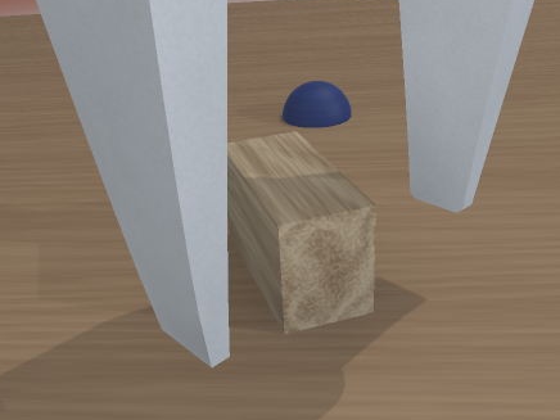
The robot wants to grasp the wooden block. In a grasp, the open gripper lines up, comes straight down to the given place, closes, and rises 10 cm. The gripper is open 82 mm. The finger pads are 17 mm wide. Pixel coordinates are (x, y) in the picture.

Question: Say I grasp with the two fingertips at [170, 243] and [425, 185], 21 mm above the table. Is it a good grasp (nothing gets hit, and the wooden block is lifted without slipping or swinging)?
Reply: Yes.
